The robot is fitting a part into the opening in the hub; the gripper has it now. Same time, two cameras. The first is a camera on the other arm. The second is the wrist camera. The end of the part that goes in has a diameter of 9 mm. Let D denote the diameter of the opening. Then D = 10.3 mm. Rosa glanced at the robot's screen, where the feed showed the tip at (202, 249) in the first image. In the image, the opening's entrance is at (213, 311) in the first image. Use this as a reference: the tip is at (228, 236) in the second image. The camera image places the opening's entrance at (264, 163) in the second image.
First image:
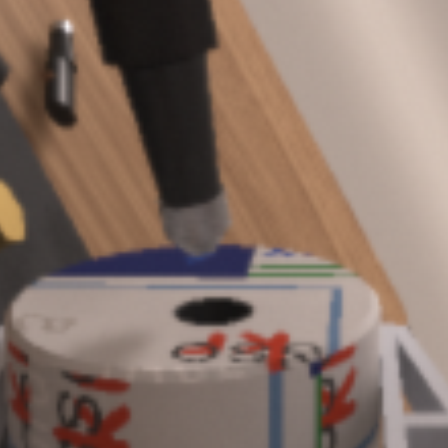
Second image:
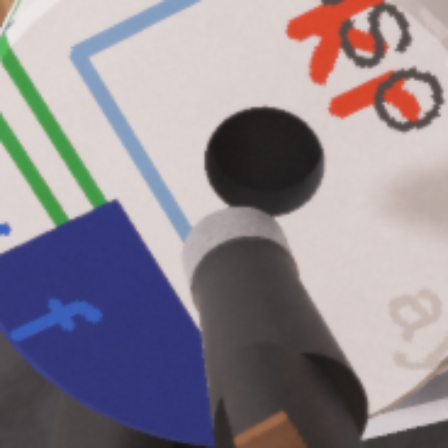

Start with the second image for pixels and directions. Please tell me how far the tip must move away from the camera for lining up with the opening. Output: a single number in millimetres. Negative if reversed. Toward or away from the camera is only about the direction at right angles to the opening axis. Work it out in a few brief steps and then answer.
The second image: tip at (228, 236), opening at (264, 163)
The first image: tip at (202, 249), opening at (213, 311)
Let g be the gap along the axis, d the offset away from the second image's camera, and s the offset to the right in the second image
s ≈ -2.3 mm
In the second image it looks 6.5 mm out along the axis: 0.4 g + 0.92 d + 0.02 s = 6.5
In the first image it looks 8.3 mm out along the axis: 0.94 g + 0.24 d - 0.26 s = 8.3
Solving: g = 7.2 mm, d = 4.0 mm
Final answer: -4.0
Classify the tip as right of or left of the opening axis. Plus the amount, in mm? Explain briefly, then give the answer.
Tip at (228, 236), opening at (264, 163)
Gap along the axis ≈ 7.2 mm
Pushed straight in, it lands at (233, 200)
Its miss has a component of 26.3 px left
Scale that way ≈ 11.38 px/mm
Offset = 26.3 / 11.38 = 2.3 mm
Final answer: 2.3 mm left
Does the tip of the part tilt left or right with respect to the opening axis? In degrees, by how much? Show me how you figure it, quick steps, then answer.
Tip at (228, 236)
30 mm back along its center line: (297, 436)
If it were straight, that would be at (203, 421)
The difference has a component of 95.4 px right
At about 14.18 px/mm, that's 95.4 / 14.18 = 6.7 mm
Its rear end leans asin(6.7 / 30) = 13° that way, so its tip points left
Final answer: 13 degrees left
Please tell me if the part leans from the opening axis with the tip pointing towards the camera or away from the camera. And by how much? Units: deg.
1 degree towards
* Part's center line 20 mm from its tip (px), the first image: (173, 111)
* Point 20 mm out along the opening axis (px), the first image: (211, 163)
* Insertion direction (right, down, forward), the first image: [0.00, 0.99, 0.17]
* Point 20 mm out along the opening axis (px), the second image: (253, 265)
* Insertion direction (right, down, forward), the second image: [0.00, -0.48, 0.88]
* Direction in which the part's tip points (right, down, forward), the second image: [-0.22, -0.51, 0.83]
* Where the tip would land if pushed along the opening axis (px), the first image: (203, 300)
